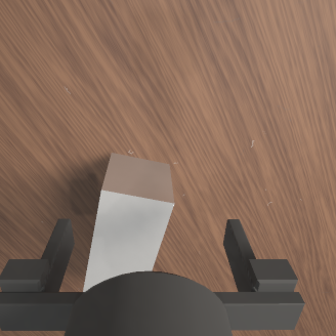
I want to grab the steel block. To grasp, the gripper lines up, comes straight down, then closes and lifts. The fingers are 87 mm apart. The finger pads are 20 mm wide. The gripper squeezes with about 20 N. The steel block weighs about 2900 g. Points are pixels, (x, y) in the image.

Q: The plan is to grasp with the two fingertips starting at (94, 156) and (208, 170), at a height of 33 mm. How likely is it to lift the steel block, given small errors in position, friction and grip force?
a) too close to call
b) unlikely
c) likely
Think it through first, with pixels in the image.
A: Way in: clear.
Between the pads: nothing. They close 3 mm to the side of it.
Answer: b
